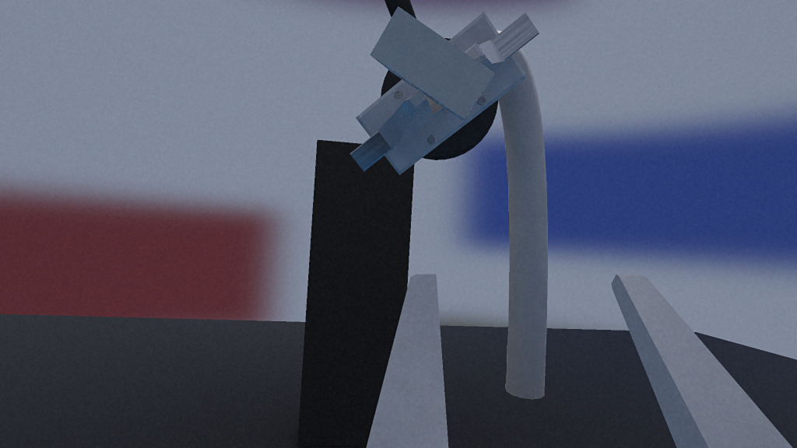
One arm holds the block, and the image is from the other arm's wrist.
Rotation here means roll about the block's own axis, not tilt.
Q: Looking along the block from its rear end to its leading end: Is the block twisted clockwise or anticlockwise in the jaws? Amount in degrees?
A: Clockwise, 18.9 degrees

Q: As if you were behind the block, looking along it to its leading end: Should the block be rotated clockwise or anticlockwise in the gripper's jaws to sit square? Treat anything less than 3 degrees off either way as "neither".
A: Anticlockwise

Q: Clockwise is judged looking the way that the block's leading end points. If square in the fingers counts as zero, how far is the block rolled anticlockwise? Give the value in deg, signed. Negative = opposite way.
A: -18.9
